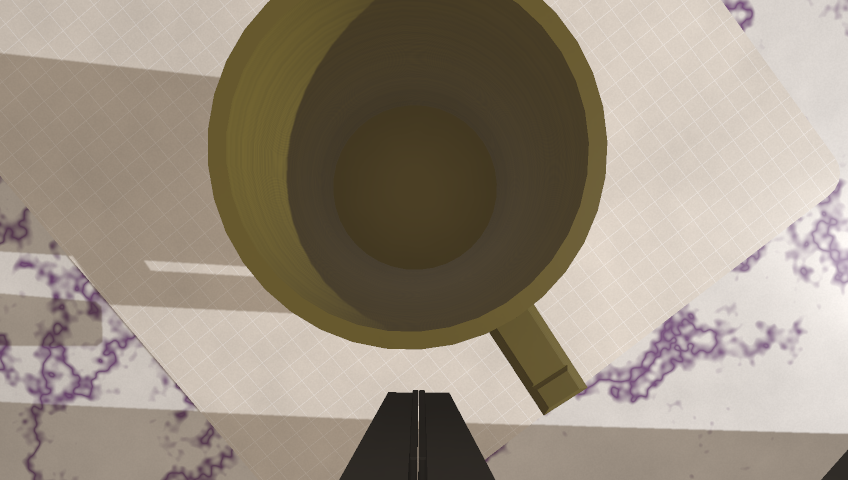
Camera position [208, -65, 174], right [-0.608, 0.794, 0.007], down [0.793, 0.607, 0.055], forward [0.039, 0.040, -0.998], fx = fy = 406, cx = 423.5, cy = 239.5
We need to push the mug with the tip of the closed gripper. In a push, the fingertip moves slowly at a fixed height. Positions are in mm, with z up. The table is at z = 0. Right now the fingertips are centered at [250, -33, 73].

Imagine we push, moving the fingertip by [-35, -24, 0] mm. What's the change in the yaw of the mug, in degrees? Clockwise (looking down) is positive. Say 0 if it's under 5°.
0

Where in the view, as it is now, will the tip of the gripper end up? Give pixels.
[426, 259]

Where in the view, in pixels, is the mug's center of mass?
[424, 196]

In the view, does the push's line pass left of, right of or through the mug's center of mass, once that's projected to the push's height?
Through it
